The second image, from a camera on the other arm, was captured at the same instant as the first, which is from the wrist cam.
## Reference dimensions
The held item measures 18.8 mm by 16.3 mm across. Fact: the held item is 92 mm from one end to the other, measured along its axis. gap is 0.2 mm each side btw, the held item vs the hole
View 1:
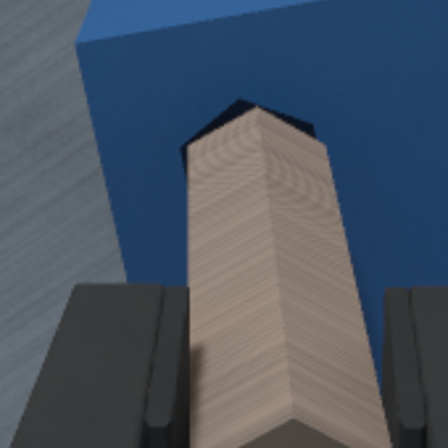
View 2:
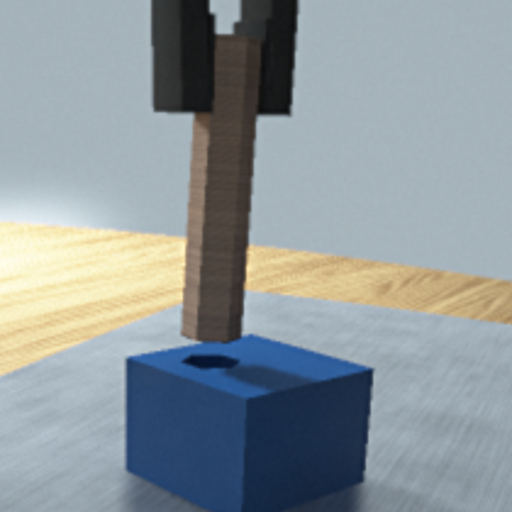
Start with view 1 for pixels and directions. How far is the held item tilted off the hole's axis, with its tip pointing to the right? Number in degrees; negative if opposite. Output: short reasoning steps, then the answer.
Tip at [256, 182]
50 mm back along its center line: [272, 331]
If it were straight, that would be at [248, 335]
The difference has a component of 23.8 px to the right
At about 10.2 px/mm, that's 23.8 / 10.2 = 2.3 mm
Its rear end leans asin(2.3 / 50) = 3° that way, so its tip points to the left
Answer: -3
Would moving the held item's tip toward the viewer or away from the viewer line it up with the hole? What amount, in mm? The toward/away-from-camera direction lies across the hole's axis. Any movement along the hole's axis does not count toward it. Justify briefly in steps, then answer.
View 1: tip at [256, 182], hole at [253, 172]
View 2: tip at [211, 337], hole at [211, 361]
Let g be the gap along the axis, d the offset away from view 1's camera, and s the offset to the right in view 1
s ≈ 0.4 mm
In view 1 it looks 1.1 mm out along the axis: 0.3 g + 0.95 d = 1.1
In view 2 it looks 7.5 mm out along the axis: 0.97 g - 0.23 d + 0.12 s = 7.5
Solving: g = 7.4 mm, d = -1.2 mm
Answer: Away, 1.2 mm
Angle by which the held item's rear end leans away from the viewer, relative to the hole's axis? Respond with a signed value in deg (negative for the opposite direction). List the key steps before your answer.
If it were straight, the held item would be seen about 18° from end-on
It's seen about 17° from end-on
Its rear end leans 18 - 17 = 1° toward the viewer, so its tip points away from the viewer
Answer: -1
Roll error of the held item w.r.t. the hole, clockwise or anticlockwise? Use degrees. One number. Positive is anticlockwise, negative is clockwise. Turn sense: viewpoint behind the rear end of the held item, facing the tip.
-11
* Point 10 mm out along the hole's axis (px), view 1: [252, 197]
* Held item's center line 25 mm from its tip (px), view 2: [216, 257]
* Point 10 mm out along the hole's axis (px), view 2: [211, 330]
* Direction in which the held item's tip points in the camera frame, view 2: [-0.06, 0.94, 0.34]
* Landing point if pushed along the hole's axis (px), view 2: [210, 360]
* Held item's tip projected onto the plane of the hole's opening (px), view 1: [257, 163]
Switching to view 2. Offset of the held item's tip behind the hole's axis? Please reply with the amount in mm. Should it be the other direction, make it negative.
1.2
